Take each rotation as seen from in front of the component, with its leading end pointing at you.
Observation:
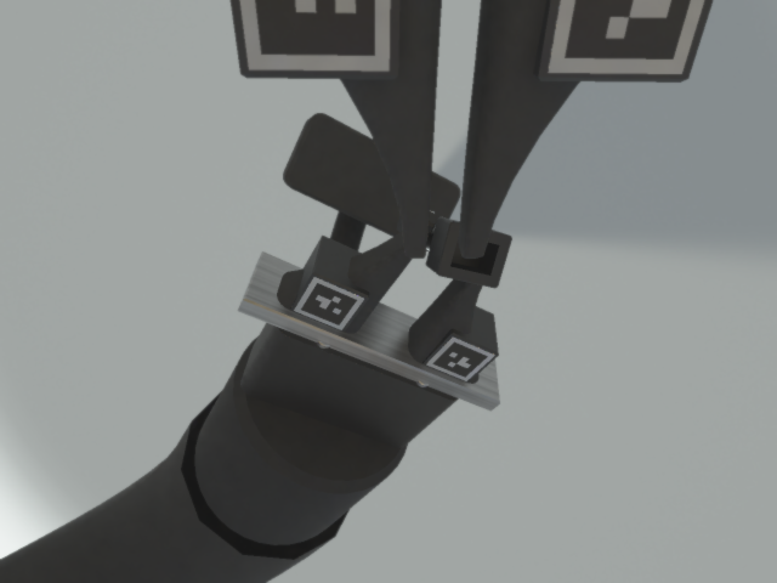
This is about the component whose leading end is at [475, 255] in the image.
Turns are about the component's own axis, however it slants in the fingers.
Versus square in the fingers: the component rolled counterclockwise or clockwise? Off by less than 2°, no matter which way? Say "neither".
counterclockwise
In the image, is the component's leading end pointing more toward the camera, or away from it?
toward
